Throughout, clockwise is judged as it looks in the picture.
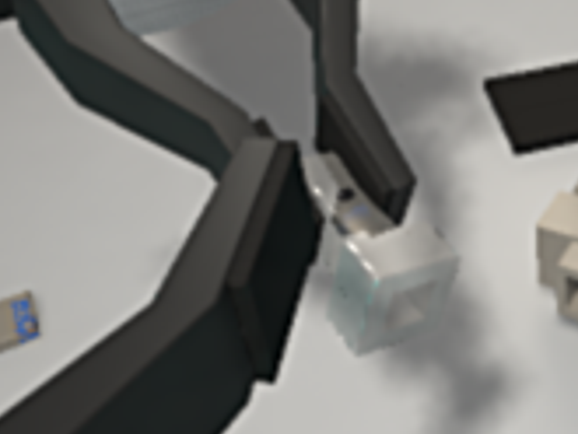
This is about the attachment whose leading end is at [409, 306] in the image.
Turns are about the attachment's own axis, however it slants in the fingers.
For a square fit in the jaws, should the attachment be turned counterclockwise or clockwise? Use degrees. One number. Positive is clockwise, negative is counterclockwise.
-14
